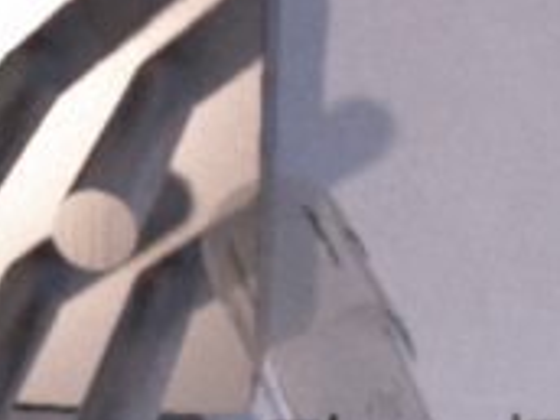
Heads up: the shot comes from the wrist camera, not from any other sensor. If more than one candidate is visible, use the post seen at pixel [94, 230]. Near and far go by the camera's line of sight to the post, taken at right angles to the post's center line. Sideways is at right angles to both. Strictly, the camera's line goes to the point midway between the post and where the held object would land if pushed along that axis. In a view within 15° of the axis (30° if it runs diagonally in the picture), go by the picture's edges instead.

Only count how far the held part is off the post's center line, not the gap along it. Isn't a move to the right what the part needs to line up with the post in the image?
No
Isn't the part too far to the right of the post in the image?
Yes
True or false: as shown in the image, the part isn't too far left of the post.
True
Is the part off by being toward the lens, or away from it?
Toward the lens, 9.9 mm.
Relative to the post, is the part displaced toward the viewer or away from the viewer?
Toward the viewer
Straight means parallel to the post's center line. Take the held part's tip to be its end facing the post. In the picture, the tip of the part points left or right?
left
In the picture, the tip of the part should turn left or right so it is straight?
right
